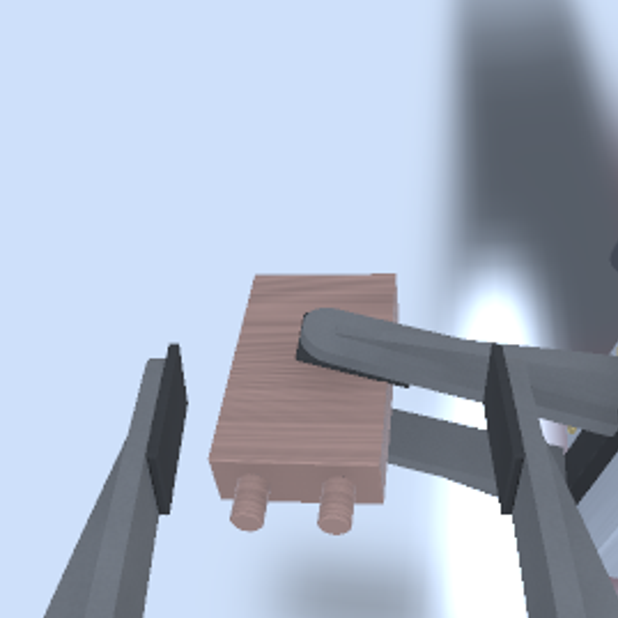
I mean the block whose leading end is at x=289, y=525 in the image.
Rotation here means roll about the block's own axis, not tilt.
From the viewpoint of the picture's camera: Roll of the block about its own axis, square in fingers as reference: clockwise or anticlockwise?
anticlockwise
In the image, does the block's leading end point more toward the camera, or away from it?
toward
